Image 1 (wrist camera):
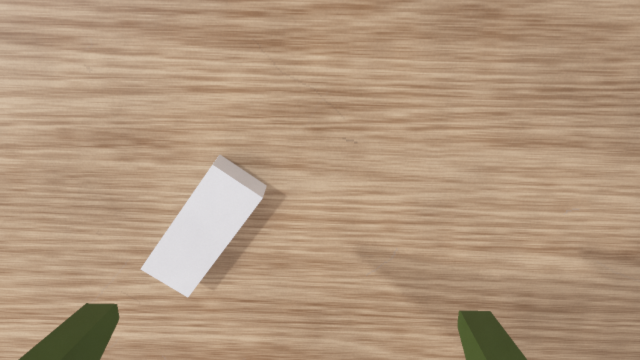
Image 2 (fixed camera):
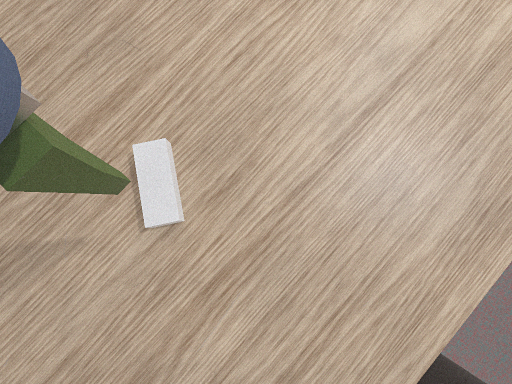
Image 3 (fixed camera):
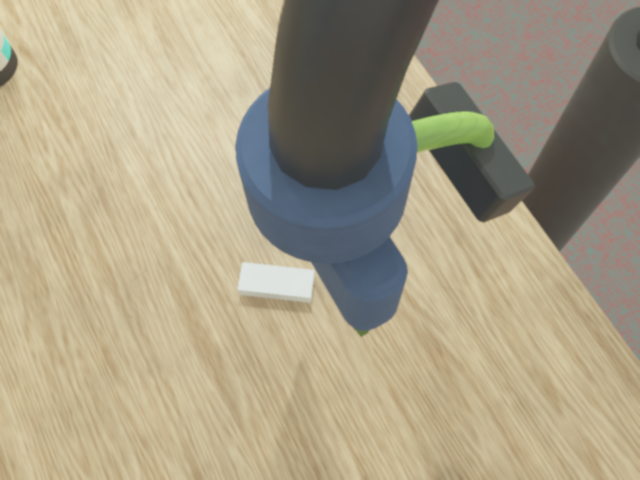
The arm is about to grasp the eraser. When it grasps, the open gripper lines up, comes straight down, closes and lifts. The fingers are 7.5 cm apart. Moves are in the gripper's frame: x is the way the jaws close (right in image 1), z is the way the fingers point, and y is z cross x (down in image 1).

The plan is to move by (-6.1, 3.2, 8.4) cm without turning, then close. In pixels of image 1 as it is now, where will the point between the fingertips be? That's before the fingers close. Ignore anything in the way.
(154, 248)

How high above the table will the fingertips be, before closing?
0.6 cm

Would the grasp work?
Yes.

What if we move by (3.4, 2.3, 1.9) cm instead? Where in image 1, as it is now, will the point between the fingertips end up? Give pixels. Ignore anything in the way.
(419, 343)
